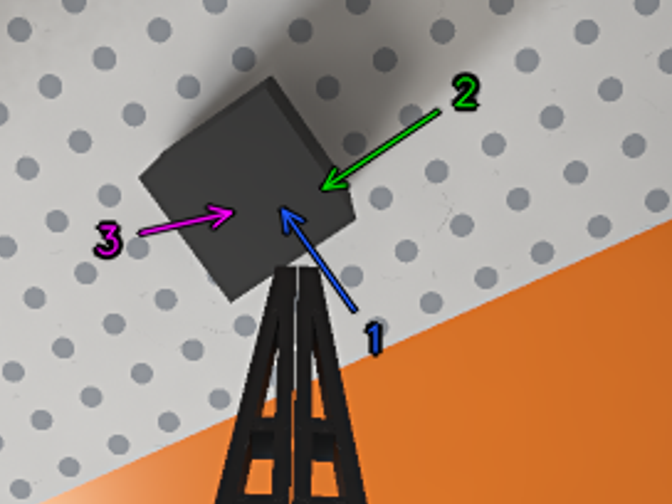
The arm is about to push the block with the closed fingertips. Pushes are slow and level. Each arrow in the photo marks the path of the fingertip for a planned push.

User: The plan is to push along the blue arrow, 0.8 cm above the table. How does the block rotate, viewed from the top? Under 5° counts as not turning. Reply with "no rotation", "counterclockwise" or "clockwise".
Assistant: no rotation
